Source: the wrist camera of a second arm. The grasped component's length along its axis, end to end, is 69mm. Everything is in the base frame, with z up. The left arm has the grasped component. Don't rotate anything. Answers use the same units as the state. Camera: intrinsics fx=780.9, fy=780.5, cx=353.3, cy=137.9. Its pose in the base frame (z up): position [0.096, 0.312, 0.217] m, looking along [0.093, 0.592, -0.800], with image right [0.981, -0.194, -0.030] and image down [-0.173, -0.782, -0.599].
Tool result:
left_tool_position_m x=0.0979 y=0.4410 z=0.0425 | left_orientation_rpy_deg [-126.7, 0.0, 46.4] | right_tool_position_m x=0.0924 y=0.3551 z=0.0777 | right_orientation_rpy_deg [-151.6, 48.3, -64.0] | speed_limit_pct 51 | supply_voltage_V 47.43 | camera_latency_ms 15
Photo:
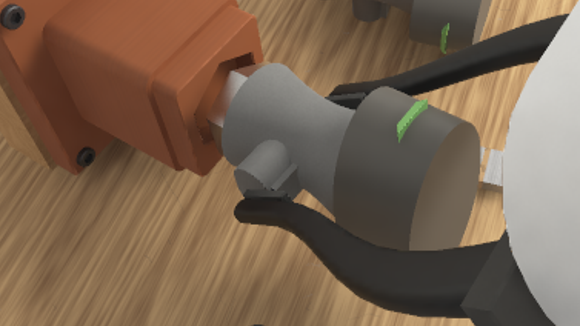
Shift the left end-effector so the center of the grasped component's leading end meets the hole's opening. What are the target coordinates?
x=0.0946 y=0.4461 z=0.0404
